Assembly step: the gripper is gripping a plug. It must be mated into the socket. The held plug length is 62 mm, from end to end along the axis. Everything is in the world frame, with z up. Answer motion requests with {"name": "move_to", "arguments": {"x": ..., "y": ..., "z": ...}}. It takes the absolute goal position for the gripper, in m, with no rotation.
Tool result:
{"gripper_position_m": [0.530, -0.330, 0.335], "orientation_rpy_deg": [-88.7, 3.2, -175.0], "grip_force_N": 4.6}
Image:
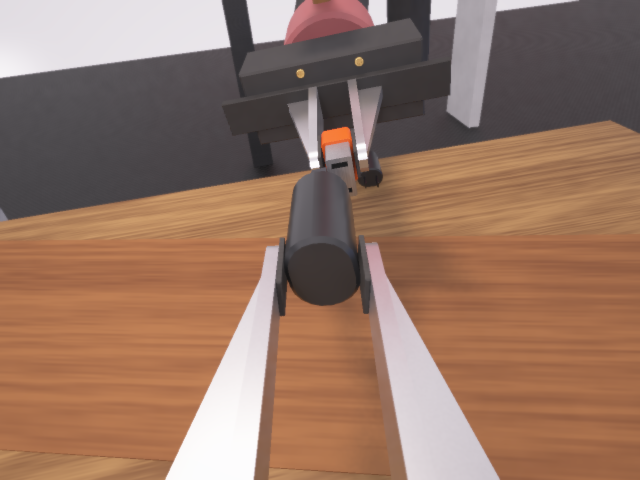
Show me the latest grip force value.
4.6 N
